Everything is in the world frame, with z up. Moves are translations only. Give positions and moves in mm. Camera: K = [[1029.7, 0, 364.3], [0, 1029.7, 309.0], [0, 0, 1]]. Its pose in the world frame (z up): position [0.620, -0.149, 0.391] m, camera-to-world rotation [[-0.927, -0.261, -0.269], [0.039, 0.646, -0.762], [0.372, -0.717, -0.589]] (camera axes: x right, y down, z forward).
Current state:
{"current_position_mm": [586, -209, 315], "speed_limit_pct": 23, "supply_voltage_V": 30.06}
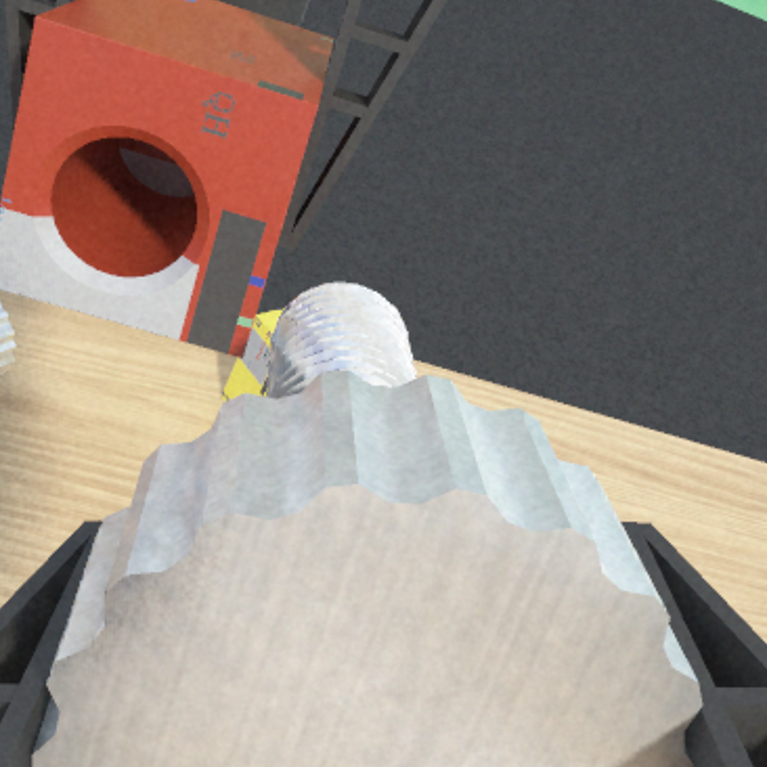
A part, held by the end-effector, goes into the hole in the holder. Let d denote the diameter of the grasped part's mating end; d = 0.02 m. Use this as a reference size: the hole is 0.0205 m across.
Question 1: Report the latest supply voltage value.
30.06 V
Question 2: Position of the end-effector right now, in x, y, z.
[586, -209, 315]
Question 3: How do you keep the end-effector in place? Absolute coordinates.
[586, -209, 315]
